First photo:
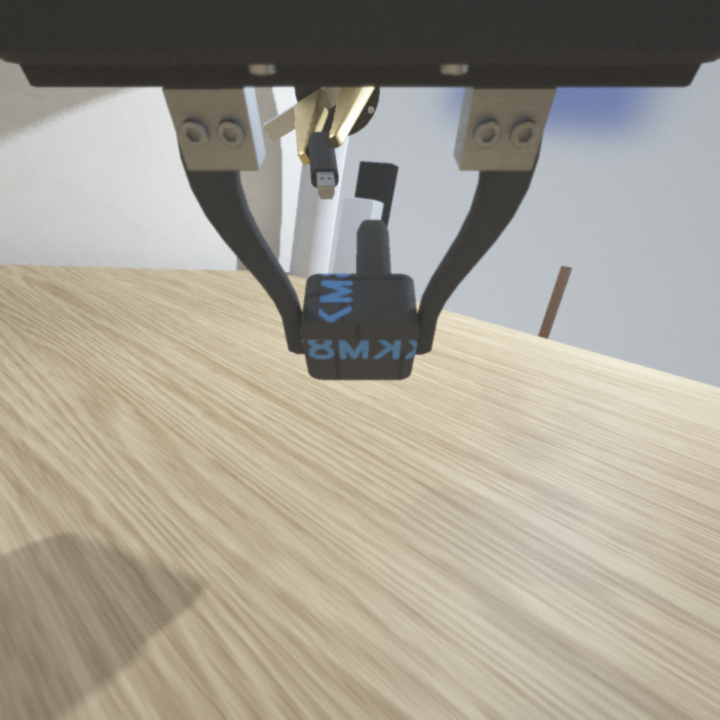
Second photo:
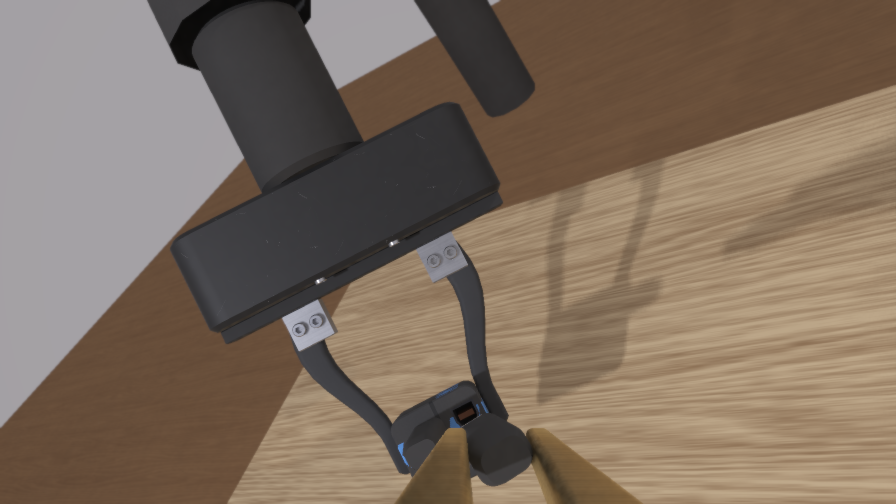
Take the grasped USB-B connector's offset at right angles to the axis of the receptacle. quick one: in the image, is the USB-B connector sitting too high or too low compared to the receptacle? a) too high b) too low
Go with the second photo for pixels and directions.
a

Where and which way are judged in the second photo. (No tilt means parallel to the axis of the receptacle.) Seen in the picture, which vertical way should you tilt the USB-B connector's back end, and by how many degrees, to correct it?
Down, 3°

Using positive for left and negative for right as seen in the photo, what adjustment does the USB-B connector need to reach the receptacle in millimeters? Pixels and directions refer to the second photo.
+3 mm

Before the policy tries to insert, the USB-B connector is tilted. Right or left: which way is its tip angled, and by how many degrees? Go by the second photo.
Left, 6 degrees
